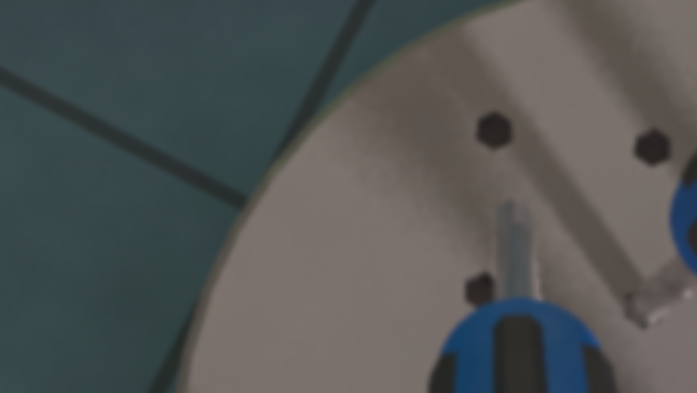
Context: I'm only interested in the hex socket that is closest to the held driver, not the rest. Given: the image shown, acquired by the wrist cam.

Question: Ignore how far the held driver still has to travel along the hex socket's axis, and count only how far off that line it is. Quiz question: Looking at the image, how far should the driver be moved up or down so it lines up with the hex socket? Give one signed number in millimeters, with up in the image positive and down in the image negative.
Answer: -2.2 mm
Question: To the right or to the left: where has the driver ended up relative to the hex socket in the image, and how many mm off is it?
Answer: To the left, 1.0 mm
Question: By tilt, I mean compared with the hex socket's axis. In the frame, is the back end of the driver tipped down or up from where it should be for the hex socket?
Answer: down
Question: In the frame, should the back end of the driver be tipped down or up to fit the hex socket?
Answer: up
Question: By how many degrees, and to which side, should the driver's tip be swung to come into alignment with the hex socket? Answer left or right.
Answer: 7 degrees, left
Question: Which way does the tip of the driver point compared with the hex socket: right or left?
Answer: Right
